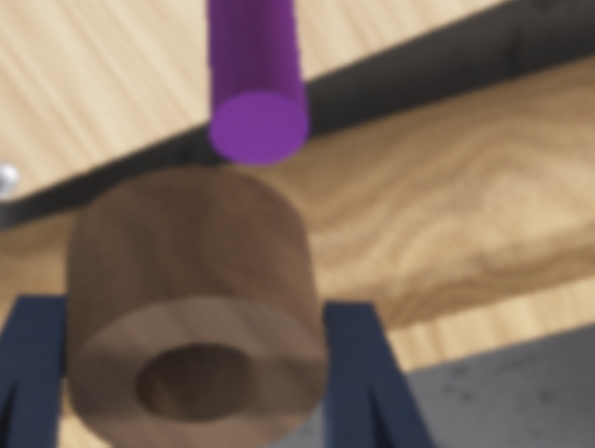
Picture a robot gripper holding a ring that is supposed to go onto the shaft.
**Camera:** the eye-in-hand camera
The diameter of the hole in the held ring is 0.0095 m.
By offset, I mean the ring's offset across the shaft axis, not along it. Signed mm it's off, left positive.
6 mm
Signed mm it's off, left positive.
6 mm
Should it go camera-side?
No.
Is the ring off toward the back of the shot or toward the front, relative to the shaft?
Toward the front
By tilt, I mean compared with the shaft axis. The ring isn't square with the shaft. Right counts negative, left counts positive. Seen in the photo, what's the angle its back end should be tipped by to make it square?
3°
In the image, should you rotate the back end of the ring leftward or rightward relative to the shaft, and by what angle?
Leftward, 3°
